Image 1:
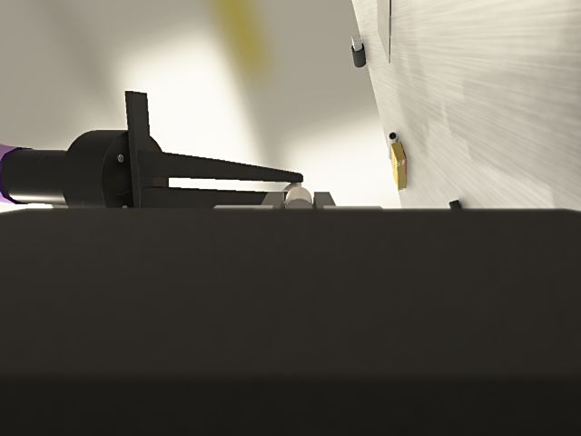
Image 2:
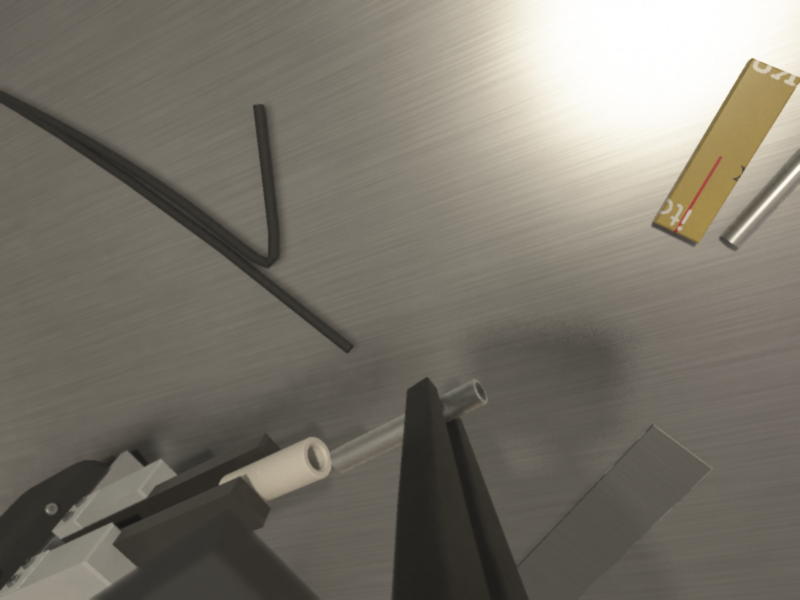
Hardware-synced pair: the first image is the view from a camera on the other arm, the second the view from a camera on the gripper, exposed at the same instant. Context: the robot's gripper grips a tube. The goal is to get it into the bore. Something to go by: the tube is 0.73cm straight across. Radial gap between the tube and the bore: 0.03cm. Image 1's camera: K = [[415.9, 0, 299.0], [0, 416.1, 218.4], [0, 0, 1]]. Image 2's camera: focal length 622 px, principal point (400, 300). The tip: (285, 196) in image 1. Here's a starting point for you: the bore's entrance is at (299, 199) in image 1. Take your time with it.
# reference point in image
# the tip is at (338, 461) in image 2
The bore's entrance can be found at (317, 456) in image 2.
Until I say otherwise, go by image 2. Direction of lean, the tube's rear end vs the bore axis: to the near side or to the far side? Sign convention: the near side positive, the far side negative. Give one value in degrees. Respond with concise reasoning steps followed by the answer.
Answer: If it were straight, the tube would be seen about 53° from end-on
It's seen about 58° from end-on
Its rear end leans 58 - 53 = 5° to the far side, so its tip points to the near side
Final answer: -5
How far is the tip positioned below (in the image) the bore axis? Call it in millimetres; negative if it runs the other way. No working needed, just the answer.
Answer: 3.6
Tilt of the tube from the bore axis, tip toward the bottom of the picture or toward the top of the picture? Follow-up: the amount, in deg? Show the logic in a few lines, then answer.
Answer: Tip at (338, 461)
30 mm back along its center line: (421, 420)
If it were straight, that would be at (419, 427)
The difference has a component of 5.4 px toward the top of the picture
At about 3.67 px/mm, that's 5.4 / 3.67 = 1.5 mm
Its rear end leans asin(1.5 / 30) = 3° that way, so its tip points toward the bottom of the picture
Final answer: Down, 3 degrees
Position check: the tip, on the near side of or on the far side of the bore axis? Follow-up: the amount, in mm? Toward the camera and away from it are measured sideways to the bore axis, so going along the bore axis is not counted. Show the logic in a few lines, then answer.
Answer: Tip at (338, 461), bore at (317, 456)
Gap along the axis ≈ 11.6 mm
Pushed straight in, it lands at (309, 473)
Its miss has a component of 13.4 px to the near side
Scale that way ≈ 2.1 px/mm
Offset = 13.4 / 2.1 = 6.4 mm
Final answer: Near side, 6.4 mm
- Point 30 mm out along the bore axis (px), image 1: (299, 191)
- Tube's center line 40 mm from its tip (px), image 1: (294, 186)
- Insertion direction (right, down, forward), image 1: [0.00, 0.20, -0.98]
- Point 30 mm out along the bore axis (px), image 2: (392, 424)
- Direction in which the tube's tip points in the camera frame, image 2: [-0.81, 0.47, 0.34]
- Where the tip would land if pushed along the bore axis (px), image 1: (284, 199)
